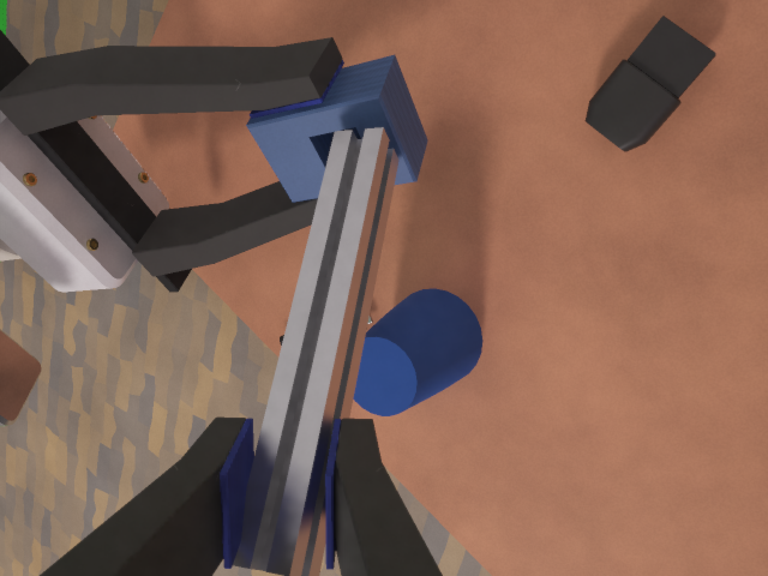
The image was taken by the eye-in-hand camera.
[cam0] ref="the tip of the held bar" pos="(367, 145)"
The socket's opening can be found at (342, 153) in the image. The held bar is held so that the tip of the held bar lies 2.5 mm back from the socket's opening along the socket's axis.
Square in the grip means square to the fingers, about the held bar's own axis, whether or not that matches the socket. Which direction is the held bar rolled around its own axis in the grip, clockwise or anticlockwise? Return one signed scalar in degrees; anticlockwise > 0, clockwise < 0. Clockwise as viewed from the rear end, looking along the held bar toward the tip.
19

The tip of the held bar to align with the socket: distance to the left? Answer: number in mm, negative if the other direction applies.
6.1

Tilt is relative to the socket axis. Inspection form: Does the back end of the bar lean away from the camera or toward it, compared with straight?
The back end leans 14° away from the camera.

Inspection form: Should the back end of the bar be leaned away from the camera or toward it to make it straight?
The back end should be leaned 14° toward the camera.

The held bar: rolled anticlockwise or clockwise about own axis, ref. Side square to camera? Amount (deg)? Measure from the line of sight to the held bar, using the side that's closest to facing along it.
Anticlockwise, 27°

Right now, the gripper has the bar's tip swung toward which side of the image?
Left

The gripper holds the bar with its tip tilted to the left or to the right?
The tip is tilted to the left.

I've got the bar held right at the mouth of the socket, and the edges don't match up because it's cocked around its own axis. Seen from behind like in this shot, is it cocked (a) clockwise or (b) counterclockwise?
a

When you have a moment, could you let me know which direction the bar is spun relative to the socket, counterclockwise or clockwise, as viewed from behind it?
Clockwise

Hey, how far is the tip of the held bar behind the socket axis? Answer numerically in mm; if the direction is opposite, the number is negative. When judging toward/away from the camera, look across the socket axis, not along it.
-8.4

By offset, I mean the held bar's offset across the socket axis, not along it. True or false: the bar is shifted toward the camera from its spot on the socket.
True

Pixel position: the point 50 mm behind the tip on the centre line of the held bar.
(333, 300)

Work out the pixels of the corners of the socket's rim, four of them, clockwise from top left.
(308, 137), (355, 127), (375, 169), (330, 177)

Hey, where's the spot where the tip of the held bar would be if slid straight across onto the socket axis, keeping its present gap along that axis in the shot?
(340, 158)

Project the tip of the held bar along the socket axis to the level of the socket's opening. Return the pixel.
(369, 140)

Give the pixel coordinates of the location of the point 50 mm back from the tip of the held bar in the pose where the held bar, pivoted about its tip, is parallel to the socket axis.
(322, 270)

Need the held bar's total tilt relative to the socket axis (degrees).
16°
